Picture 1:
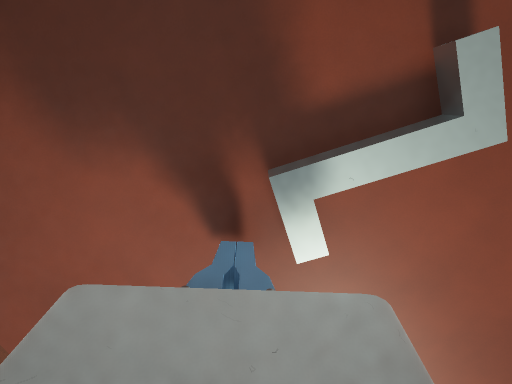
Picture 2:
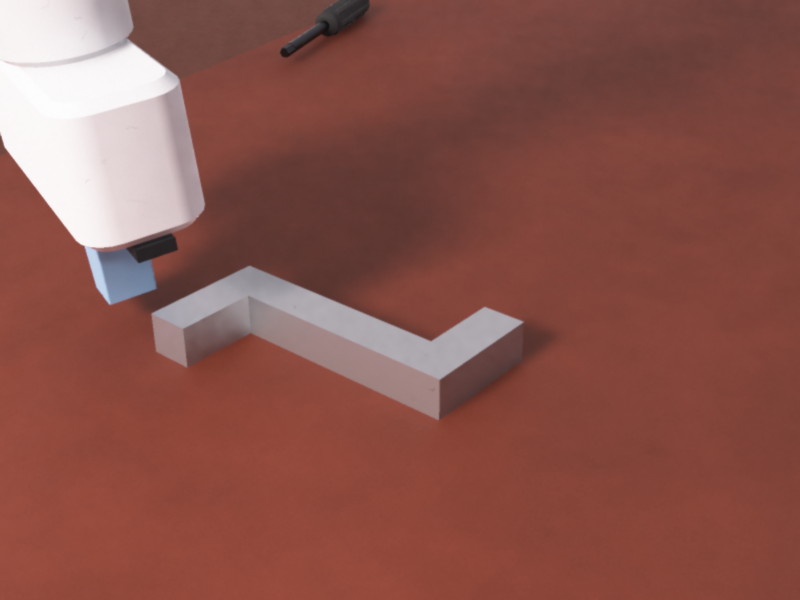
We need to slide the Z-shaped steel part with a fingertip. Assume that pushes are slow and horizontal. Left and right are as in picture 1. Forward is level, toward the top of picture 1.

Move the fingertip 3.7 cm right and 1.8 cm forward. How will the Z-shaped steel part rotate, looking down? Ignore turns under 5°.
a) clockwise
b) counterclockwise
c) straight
c

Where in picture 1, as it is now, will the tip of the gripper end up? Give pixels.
[302, 228]
